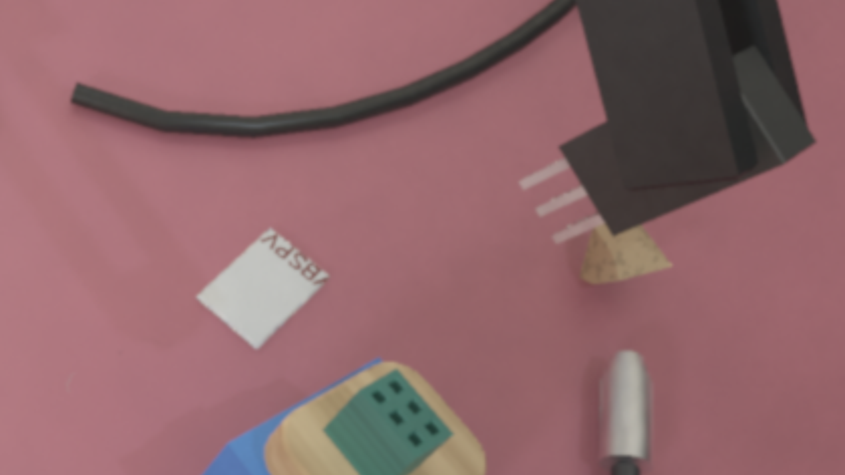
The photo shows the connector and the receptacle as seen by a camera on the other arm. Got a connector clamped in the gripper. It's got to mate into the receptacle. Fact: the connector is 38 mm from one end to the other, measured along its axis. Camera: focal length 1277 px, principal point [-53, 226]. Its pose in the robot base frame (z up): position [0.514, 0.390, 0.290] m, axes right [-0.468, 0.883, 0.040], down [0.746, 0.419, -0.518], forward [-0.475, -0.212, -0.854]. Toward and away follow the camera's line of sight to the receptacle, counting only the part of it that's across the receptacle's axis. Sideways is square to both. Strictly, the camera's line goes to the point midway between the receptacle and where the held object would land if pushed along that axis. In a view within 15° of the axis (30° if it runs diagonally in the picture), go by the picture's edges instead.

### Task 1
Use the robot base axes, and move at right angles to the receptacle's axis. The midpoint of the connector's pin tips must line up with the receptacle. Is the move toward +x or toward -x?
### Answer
+x

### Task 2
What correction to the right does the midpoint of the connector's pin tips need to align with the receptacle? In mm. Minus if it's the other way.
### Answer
7.0

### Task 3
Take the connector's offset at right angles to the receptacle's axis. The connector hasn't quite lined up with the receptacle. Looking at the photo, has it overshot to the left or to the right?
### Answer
It has overshot to the left.

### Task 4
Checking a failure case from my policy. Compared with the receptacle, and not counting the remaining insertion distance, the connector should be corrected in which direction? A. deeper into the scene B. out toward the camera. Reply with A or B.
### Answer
B

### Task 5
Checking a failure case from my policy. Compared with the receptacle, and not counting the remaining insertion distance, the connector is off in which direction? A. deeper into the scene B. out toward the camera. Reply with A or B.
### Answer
A

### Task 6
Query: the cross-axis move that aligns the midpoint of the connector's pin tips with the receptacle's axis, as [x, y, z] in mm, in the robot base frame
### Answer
[9.6, 4.1, 1.2]

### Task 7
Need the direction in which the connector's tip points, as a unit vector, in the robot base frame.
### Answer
[0.09, -0.40, -0.91]

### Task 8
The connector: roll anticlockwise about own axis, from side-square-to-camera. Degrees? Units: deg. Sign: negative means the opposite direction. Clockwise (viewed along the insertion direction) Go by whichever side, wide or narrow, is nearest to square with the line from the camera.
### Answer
2.9

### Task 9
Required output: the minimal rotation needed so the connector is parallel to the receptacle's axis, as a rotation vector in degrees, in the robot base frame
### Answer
[18, -3, 3]

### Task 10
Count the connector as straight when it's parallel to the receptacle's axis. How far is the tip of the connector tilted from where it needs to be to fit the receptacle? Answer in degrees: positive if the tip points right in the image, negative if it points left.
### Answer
-18.6°

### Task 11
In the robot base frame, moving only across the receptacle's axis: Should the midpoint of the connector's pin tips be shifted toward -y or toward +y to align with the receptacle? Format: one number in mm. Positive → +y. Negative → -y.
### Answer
4.1
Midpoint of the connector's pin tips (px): [547, 206]
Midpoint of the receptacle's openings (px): [406, 412]
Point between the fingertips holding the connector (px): [717, 163]
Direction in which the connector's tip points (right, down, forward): [-0.44, 0.37, 0.82]
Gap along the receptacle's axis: 52.0 mm
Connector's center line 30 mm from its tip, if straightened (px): [663, 83]
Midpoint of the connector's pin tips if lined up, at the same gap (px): [561, 257]
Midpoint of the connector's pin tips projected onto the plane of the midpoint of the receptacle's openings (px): [398, 365]
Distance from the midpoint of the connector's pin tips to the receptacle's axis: 10.5 mm
